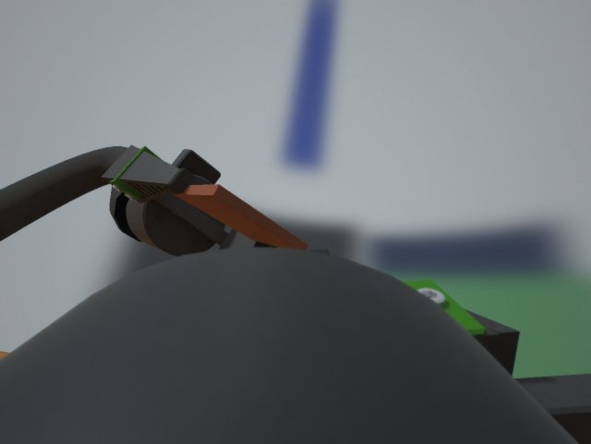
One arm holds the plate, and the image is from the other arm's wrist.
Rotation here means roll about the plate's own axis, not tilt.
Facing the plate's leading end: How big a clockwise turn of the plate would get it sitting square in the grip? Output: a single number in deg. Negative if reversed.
7
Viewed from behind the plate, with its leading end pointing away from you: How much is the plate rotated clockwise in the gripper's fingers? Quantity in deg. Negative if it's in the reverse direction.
7
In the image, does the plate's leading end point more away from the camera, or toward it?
toward
